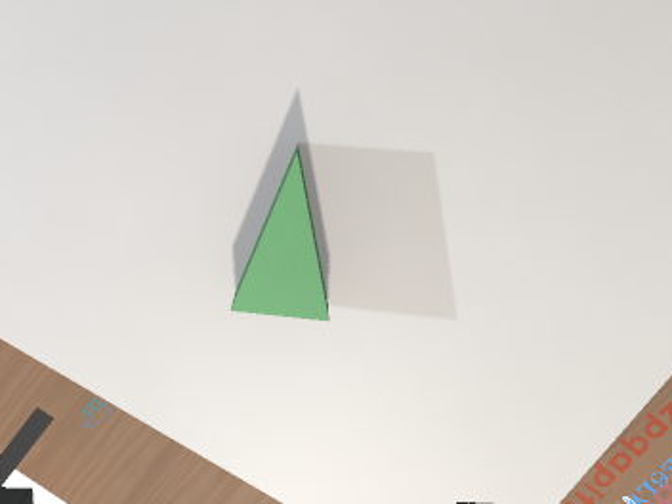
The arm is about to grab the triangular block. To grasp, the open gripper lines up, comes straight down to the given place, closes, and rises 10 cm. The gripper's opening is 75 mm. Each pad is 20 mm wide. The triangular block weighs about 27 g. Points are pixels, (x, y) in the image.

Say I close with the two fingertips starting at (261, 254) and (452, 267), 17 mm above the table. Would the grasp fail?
Yes
